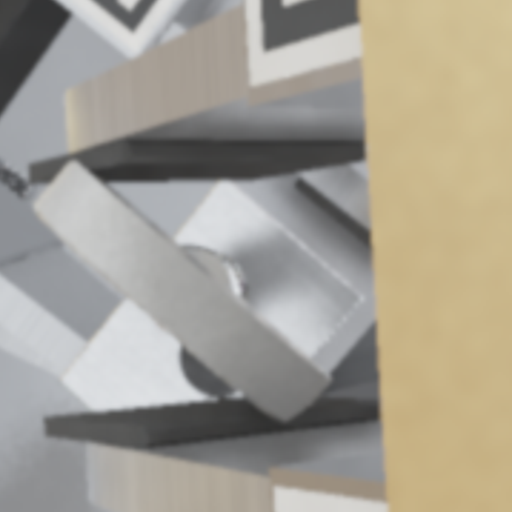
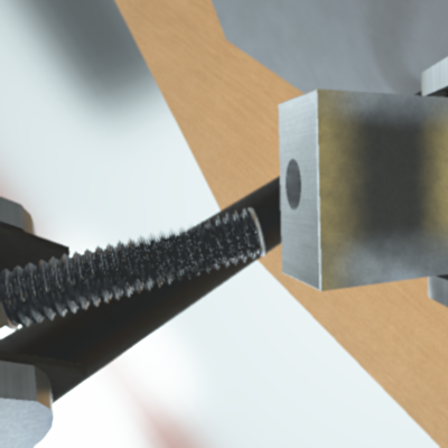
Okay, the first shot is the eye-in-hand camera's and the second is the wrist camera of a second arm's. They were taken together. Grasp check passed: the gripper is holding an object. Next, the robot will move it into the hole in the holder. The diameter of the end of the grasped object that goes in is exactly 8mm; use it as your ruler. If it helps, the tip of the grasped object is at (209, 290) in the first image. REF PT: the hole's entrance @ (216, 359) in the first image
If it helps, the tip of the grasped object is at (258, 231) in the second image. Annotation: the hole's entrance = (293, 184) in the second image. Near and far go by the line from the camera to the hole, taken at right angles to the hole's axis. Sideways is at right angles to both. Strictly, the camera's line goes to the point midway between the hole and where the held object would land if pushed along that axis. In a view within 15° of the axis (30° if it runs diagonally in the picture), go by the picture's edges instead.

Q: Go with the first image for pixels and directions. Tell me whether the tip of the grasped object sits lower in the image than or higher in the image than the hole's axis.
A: Higher
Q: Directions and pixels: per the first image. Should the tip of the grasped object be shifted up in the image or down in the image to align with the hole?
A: Down
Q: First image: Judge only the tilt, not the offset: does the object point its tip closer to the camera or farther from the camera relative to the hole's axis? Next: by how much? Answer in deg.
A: Farther, 14°
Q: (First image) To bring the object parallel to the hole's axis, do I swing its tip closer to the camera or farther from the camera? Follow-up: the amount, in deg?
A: Closer, 14°
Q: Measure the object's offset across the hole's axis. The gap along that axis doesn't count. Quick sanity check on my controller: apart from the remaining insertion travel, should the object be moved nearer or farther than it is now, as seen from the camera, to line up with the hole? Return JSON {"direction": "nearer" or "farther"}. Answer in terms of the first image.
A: {"direction": "farther"}
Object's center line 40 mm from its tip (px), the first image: (182, 292)
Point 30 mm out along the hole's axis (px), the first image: (127, 409)
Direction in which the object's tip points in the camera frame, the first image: [0.03, -0.02, 1.00]
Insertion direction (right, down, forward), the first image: [0.25, -0.12, 0.96]
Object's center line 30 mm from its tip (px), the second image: (17, 297)
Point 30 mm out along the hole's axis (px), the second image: (70, 190)
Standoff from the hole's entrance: 0.67 cm
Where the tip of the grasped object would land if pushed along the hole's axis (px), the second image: (302, 228)
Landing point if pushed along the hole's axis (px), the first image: (225, 284)
